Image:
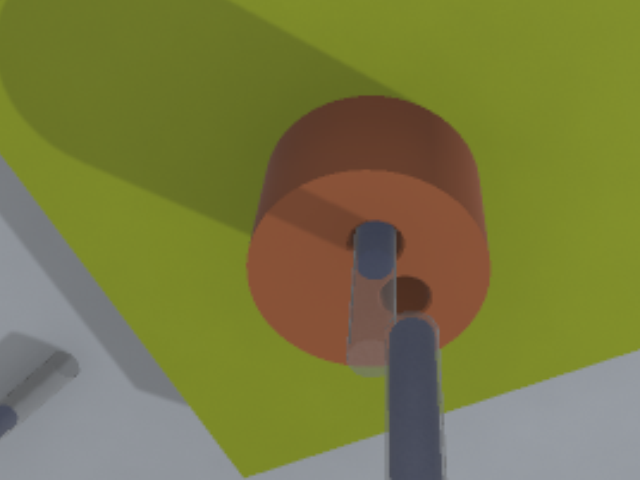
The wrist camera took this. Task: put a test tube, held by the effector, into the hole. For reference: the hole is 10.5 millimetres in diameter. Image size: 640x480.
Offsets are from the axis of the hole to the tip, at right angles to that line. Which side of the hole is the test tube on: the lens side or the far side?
the lens side

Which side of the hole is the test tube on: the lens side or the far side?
the lens side

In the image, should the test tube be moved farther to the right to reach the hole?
No

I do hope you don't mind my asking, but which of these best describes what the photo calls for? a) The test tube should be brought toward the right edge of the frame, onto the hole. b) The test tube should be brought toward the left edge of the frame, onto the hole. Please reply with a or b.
b
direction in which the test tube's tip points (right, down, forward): [-0.06, -0.64, 0.76]
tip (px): [411, 327]
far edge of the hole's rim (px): [404, 317]
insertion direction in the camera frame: [-0.05, -0.54, 0.84]

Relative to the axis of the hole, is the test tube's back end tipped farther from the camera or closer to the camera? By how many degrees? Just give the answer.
farther, 8°
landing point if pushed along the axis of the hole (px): [410, 189]
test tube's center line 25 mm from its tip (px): [415, 458]
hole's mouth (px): [404, 297]
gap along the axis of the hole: 42.5 mm
